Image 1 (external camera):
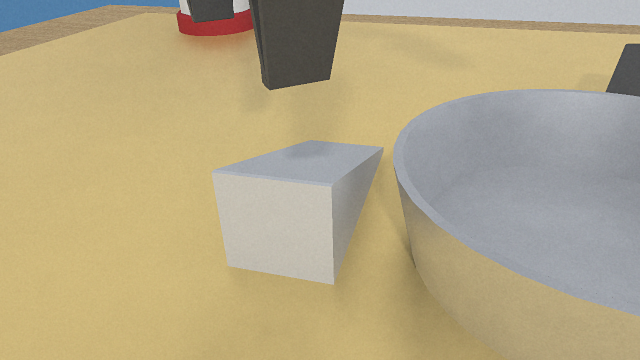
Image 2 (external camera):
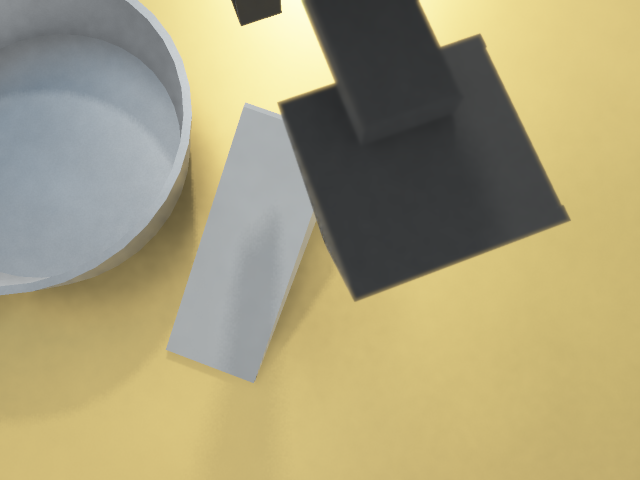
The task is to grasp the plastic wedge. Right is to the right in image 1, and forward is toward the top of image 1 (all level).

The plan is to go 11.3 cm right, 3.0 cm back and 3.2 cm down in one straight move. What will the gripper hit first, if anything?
Nothing
